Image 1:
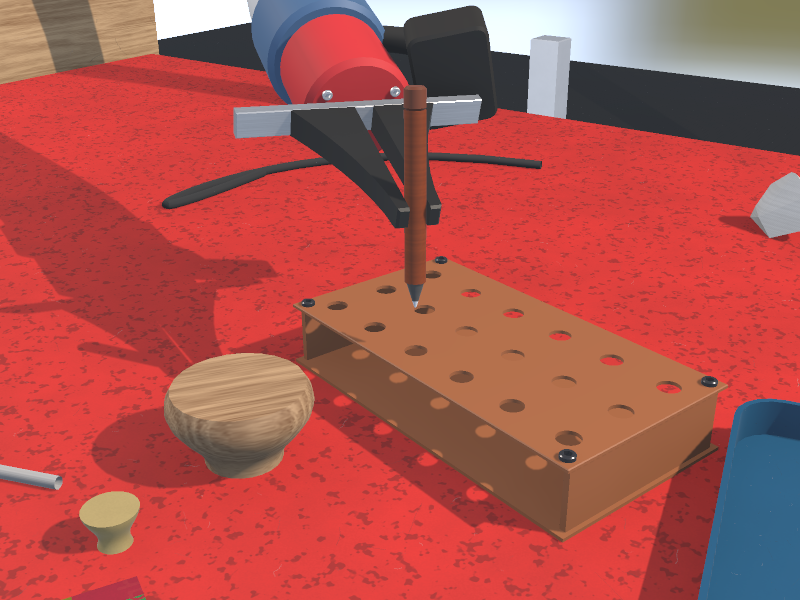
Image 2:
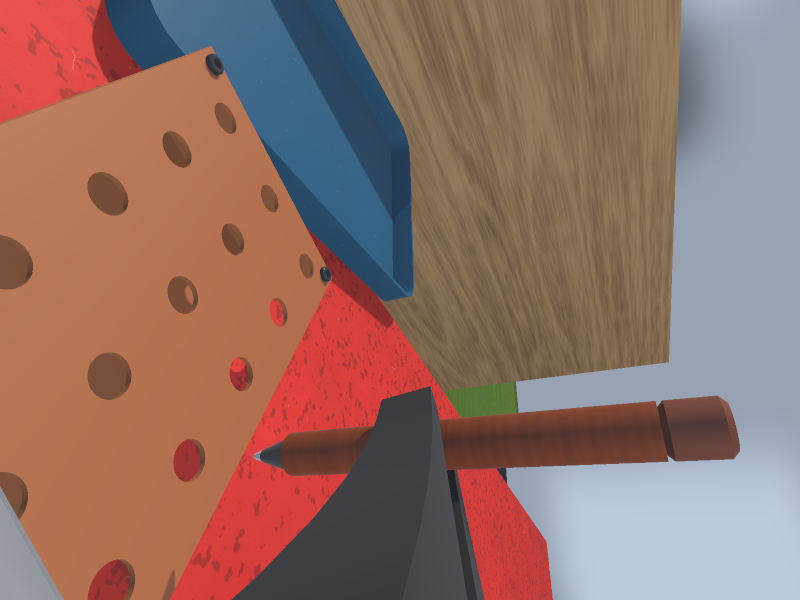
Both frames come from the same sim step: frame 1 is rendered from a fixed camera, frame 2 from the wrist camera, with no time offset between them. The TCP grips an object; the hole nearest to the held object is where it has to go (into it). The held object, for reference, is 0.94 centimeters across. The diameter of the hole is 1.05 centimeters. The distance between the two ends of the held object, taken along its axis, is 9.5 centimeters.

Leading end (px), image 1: [415, 307]
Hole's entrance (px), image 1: [415, 350]
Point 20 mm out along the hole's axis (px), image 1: [415, 310]
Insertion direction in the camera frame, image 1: [0.01, 0.91, 0.42]
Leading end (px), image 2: [254, 456]
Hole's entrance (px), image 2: [189, 460]
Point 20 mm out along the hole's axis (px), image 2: [254, 454]
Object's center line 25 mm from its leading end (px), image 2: [343, 450]
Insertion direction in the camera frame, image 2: [-0.92, 0.19, 0.34]
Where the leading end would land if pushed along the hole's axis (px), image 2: [186, 462]
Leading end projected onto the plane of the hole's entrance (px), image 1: [415, 349]

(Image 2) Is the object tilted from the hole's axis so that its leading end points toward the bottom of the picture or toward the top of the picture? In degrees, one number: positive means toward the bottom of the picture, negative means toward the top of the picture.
-1

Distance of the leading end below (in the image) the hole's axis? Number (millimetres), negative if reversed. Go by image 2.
+0.5

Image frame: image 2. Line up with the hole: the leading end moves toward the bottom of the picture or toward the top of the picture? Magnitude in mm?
0.5 mm up

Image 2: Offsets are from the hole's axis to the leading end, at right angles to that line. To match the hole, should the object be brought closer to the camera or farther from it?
Farther

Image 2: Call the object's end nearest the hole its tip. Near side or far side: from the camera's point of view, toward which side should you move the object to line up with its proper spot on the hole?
Far side

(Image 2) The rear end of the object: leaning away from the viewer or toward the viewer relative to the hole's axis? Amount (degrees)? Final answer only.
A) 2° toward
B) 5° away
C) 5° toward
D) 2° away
C

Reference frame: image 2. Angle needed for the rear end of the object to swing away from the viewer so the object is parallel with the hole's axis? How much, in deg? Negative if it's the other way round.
+5
